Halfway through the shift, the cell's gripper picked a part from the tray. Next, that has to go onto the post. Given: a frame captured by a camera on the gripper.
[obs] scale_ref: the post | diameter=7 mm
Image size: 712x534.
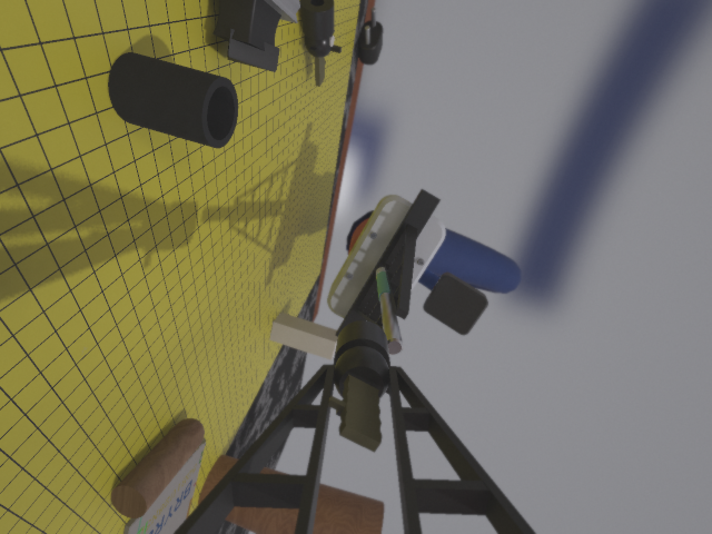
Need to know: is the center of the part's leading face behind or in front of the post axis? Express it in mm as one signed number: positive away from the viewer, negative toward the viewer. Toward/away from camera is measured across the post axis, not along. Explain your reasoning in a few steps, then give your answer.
Leading end at (362, 343), post at (394, 347)
Gap along the axis ≈ 2.5 mm
Pushed straight on, it lands at (362, 340)
Its miss has a component of 8.8 px toward the viewer
Scale that way ≈ 2.4 px/mm
Offset = 8.8 / 2.4 = 3.7 mm
=> -3.7
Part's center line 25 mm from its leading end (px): (361, 381)
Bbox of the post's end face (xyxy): [387, 341, 401, 354]
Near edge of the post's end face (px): (393, 341)
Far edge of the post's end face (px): (394, 354)
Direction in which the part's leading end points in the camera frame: [0.03, -0.25, 0.97]
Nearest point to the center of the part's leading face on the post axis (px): (394, 350)
